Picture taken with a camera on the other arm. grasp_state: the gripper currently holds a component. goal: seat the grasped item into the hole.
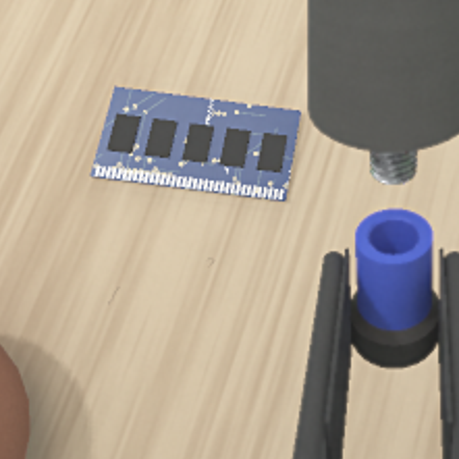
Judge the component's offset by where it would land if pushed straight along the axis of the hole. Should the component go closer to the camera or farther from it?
Closer
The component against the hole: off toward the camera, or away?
away
